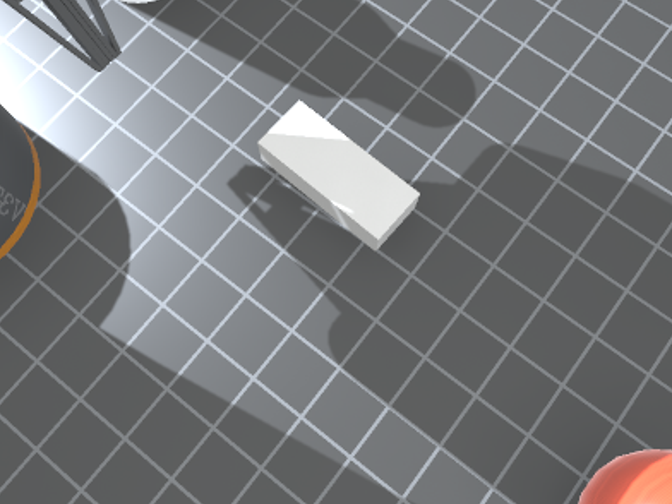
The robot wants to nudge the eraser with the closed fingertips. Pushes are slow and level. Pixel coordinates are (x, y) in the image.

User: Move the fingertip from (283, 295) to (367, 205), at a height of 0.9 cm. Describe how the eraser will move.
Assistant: It slides, and turns counterclockwise by about 25° (seen from above).
